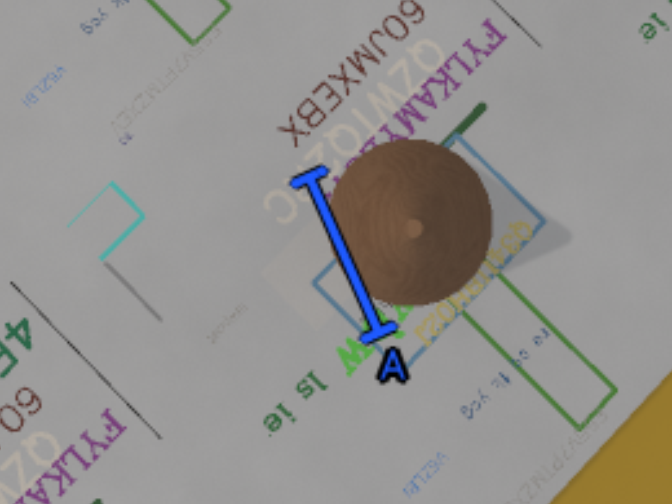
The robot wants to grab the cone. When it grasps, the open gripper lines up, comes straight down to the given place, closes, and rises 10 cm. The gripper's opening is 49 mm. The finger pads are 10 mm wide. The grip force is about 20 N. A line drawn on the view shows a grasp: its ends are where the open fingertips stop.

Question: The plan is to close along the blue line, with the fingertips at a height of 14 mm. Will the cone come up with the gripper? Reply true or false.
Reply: false
